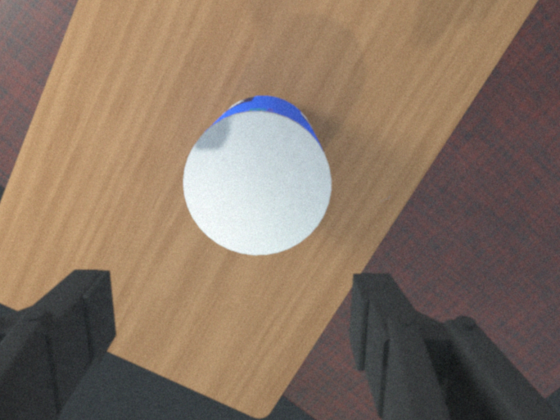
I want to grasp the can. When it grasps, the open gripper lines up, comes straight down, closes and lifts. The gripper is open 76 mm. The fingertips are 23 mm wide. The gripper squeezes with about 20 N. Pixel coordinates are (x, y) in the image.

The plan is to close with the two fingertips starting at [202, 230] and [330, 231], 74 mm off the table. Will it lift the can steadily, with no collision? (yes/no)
no
